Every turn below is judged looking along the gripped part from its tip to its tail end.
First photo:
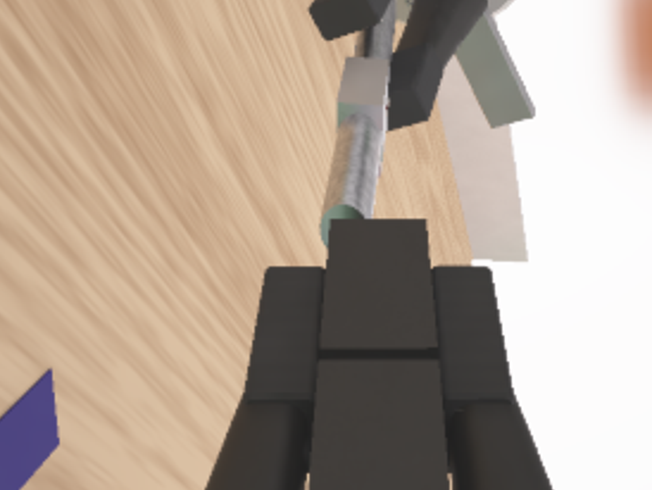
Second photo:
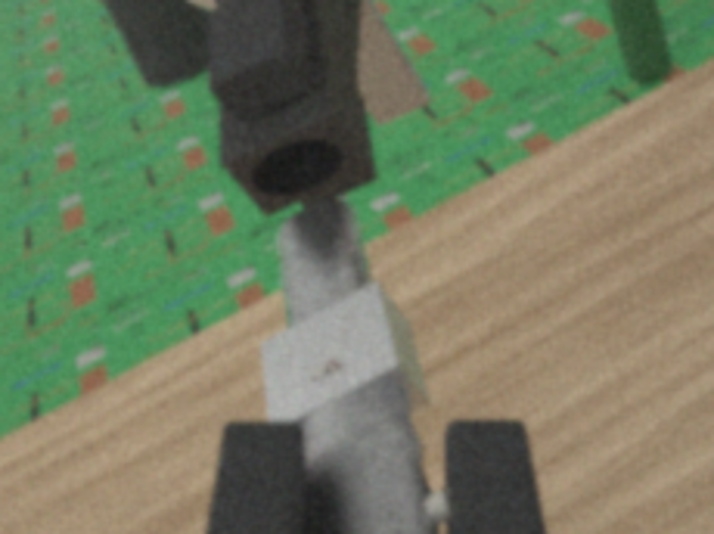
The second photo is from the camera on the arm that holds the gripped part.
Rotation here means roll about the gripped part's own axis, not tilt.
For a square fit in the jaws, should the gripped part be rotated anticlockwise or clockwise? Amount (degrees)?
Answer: anticlockwise, 28.5°
